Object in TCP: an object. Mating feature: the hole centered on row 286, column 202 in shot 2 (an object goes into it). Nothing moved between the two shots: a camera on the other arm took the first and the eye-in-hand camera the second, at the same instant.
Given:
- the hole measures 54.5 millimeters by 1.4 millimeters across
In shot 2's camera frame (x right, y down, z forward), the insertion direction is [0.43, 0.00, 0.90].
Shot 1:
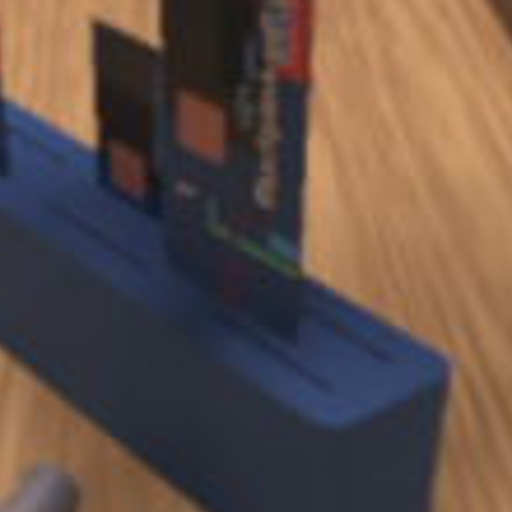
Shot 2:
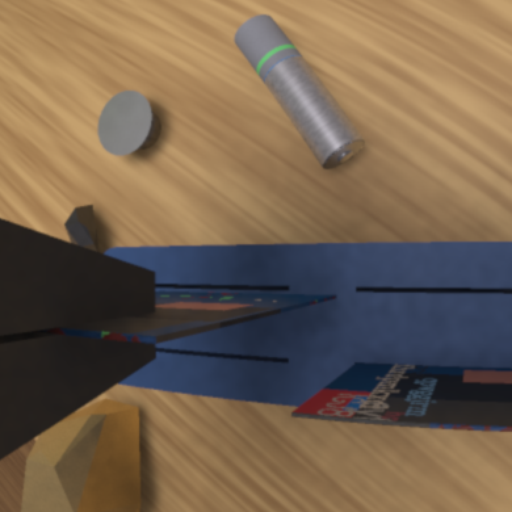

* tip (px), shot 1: [228, 302]
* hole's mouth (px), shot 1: [259, 343]
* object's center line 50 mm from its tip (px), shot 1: [230, 119]
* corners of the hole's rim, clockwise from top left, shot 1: [193, 302], [197, 300], [331, 387], [326, 389]
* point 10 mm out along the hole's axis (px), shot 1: [260, 309]
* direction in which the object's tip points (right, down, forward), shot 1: [0.01, 0.78, 0.63]
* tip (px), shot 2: [242, 294]
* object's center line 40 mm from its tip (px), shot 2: [166, 304]
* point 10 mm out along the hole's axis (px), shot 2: [185, 288]
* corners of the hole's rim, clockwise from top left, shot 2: [131, 282], [286, 285], [286, 290], [131, 287]
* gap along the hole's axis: 4 mm
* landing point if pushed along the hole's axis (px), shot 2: [248, 293]
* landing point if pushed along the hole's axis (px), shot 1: [227, 316]
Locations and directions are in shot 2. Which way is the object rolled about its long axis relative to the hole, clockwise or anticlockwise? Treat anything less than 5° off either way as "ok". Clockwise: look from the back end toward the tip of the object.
ok
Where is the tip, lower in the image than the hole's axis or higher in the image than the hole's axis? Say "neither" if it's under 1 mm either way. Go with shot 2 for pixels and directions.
lower
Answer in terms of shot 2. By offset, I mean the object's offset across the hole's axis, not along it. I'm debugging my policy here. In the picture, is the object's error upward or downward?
Downward
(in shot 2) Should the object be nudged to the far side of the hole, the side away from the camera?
Yes
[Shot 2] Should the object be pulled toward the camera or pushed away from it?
pushed
